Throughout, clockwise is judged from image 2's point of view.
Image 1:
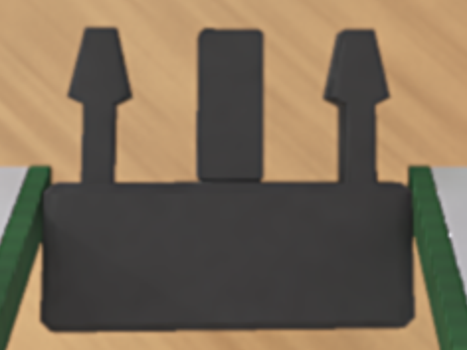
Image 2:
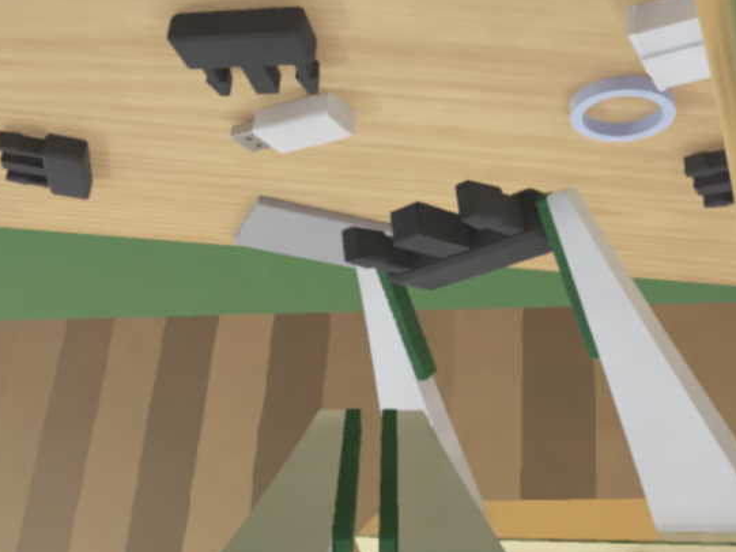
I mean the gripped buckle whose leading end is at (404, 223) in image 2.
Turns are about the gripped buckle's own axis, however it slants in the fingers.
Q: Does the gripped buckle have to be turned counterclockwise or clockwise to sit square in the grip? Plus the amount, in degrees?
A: Clockwise, 5°
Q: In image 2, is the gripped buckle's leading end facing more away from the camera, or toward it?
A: Toward
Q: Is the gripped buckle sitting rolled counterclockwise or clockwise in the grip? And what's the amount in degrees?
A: Counterclockwise, 5°
